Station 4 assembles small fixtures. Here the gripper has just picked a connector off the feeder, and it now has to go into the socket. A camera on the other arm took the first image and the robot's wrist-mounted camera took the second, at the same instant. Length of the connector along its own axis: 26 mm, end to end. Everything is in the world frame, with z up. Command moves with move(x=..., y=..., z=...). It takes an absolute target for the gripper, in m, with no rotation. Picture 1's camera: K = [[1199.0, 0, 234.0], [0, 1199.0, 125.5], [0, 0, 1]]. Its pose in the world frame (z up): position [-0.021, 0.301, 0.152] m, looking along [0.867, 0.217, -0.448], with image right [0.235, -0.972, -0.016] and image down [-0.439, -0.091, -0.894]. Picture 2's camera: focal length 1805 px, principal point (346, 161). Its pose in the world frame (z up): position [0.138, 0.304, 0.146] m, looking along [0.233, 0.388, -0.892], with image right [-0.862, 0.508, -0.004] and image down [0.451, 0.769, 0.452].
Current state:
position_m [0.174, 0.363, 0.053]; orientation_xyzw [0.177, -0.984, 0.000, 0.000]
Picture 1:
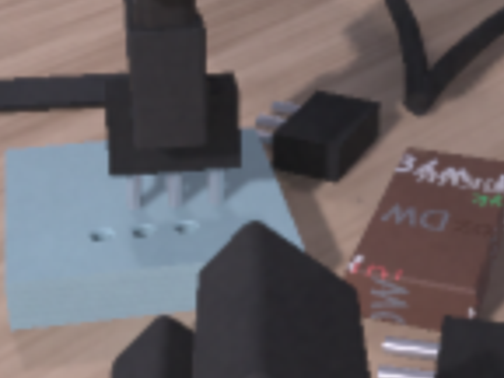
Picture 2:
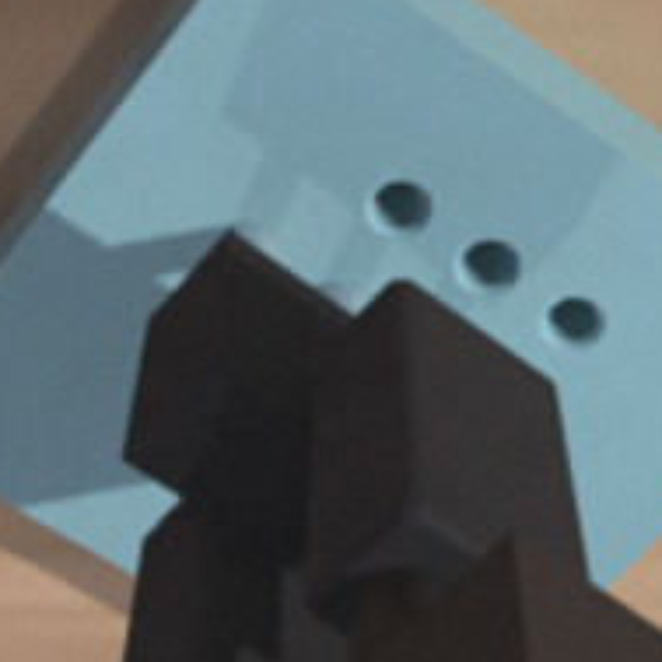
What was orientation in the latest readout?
[0.177, -0.984, 0.000, 0.000]
